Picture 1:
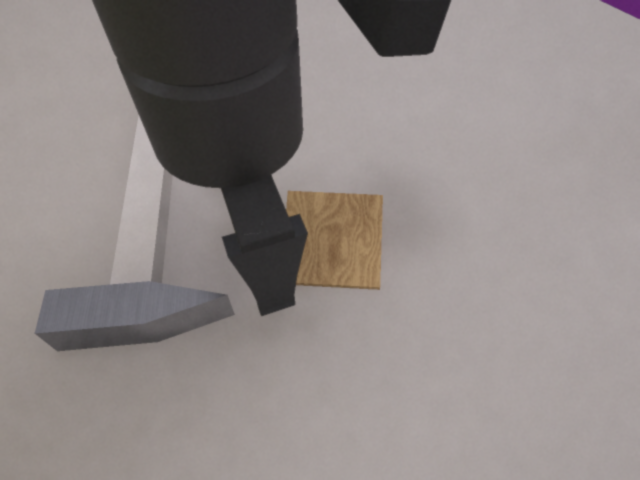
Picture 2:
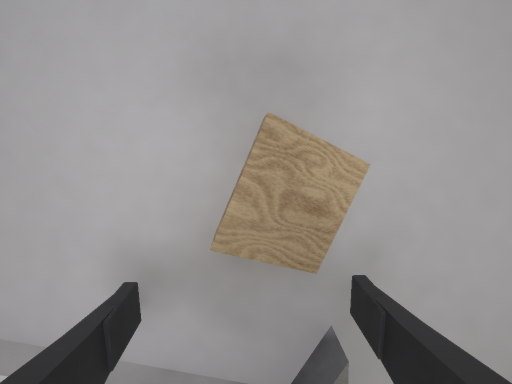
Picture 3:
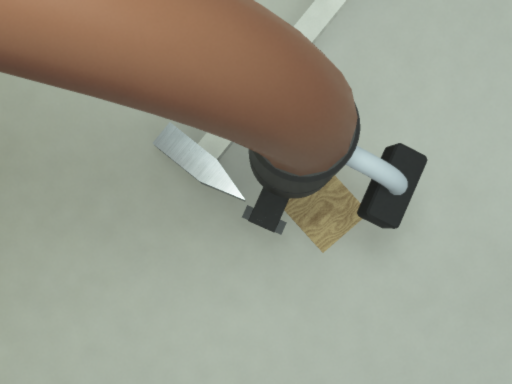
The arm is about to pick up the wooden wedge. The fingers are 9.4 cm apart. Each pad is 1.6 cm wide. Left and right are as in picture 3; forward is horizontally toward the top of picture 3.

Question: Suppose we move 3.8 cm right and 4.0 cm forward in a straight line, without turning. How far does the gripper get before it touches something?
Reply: About 3.2 cm
